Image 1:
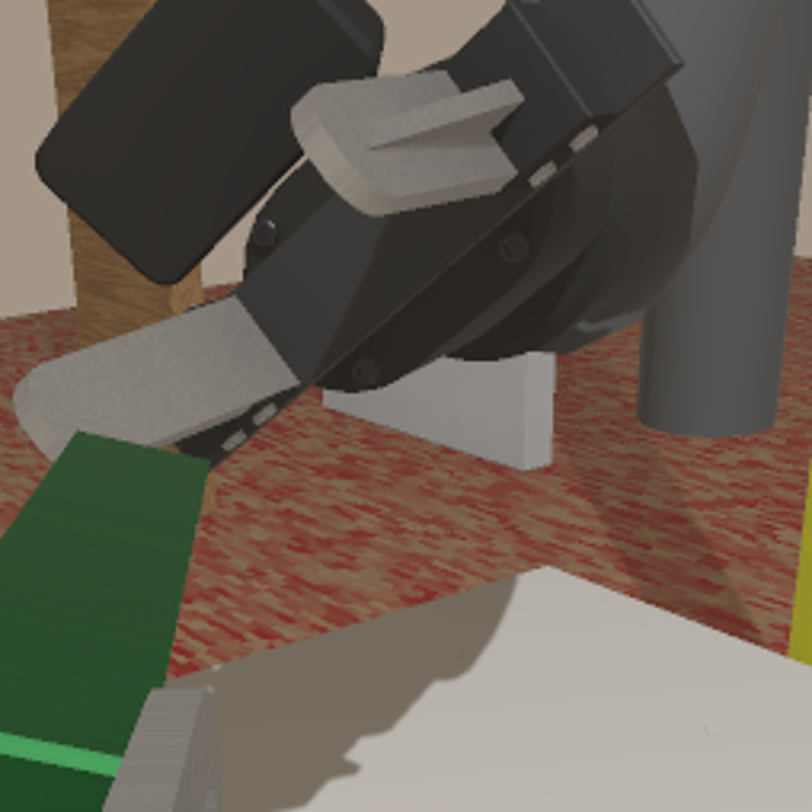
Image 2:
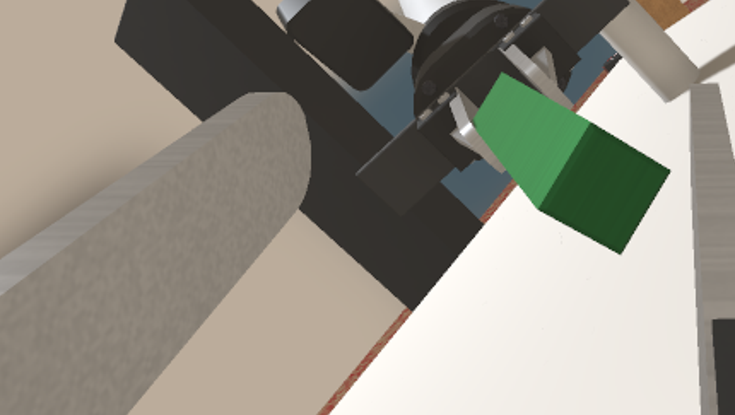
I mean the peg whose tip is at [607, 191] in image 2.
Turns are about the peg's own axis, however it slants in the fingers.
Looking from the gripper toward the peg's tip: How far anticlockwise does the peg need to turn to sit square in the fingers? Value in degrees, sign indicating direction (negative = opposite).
15.0
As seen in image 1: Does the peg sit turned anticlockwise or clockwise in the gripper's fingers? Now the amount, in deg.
15.0° clockwise
